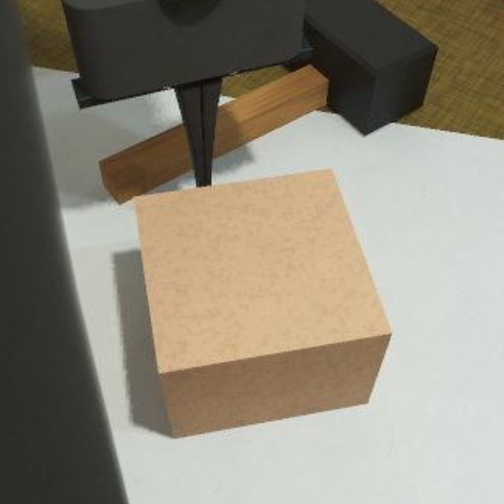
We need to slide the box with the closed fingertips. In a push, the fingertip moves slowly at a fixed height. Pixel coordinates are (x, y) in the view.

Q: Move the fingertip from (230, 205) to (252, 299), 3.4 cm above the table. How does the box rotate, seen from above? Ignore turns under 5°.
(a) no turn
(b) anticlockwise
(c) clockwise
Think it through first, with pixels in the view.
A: In the view, it goes mostly down.
The center of mass is at (253, 302).
The push's line passes through the center of mass.
Pushing down, through the center of mass, slides it with almost no turn.
Answer: a
